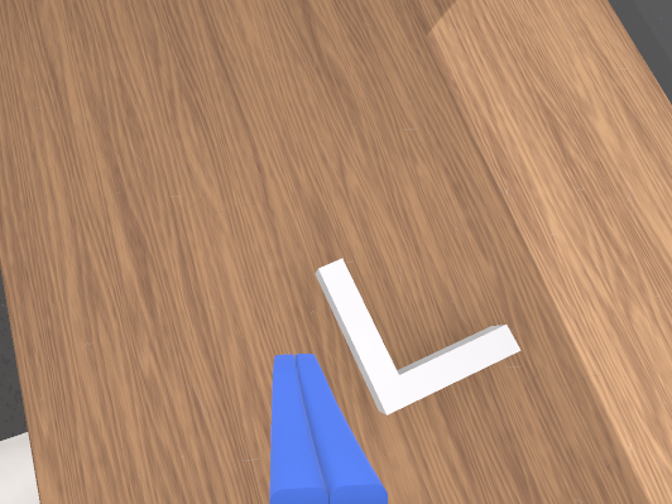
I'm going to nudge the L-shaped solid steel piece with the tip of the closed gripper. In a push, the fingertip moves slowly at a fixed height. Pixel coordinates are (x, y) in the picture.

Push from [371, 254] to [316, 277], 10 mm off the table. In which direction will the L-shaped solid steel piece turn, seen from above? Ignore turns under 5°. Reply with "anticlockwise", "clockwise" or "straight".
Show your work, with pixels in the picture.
In the picture, it goes mostly left.
The center of mass is at [401, 346].
The push's line passes above the center of mass.
Pushing left, above the center of mass, turns it counterclockwise.
Answer: anticlockwise
